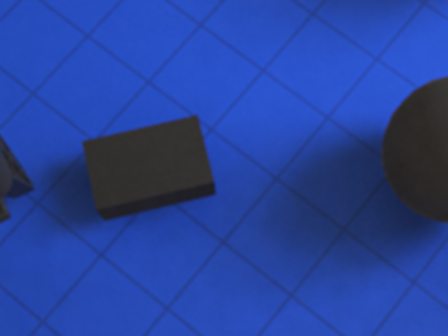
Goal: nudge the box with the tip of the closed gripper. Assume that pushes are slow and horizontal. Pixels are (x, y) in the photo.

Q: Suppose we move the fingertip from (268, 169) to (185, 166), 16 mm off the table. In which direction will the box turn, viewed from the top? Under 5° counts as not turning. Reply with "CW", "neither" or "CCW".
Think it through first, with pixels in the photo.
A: In the photo, it goes mostly left.
The center of mass is at (150, 168). Projected to the push's height, it's at (148, 164).
The push's line passes through the center of mass.
Pushing left, through the center of mass, slides it with almost no turn.
Answer: neither
